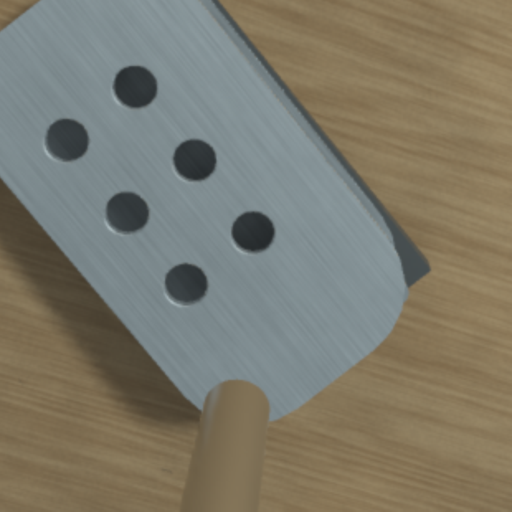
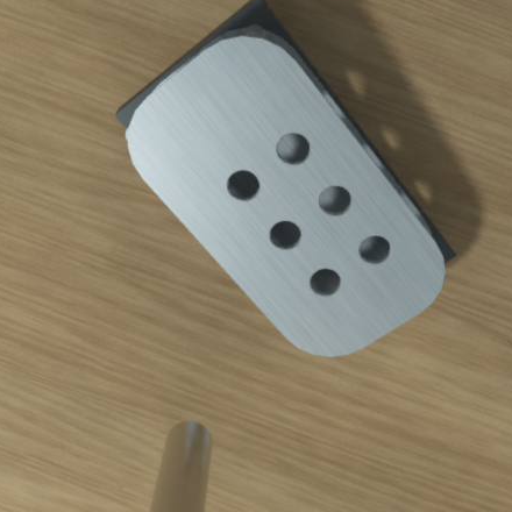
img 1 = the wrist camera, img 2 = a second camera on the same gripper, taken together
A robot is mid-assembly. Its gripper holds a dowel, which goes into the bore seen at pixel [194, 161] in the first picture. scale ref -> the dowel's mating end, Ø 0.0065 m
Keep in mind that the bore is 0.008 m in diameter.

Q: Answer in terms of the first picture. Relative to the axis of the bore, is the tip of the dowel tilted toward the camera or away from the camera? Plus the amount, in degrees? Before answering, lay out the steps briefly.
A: If it were straight, the dowel would be seen about 29° from end-on
It's seen about 36° from end-on
Its tail end leans 36 - 29 = 7° away from the camera, so its tip points toward the camera
=> Toward, 7°

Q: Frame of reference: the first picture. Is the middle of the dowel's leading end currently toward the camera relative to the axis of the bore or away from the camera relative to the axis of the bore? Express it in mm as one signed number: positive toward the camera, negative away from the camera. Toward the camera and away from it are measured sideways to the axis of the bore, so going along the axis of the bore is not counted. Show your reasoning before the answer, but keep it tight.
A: The first picture: tip at (236, 409), bore at (194, 161)
The second picture: tip at (189, 442), bore at (285, 235)
Let g be the gap along the axis, d the offset away from the first picture's camera, and s the offset to the right in the first picture
s ≈ 14.0 mm
In the first picture it looks 19.8 mm out along the axis: 0.26 g + 0.95 d - 0.16 s = 19.8
In the second picture it looks 28.7 mm out along the axis: 0.44 g - 0.86 d - 0.25 s = 28.7
Solving: g = 77.2 mm, d = 2.1 mm
=> -2.1
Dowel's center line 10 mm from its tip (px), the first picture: (223, 483)
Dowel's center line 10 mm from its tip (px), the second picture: (180, 494)
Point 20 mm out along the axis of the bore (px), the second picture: (285, 274)
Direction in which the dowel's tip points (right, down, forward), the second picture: [0.00, -0.21, 0.98]
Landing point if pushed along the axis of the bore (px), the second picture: (235, 214)
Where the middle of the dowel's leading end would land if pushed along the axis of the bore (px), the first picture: (265, 191)
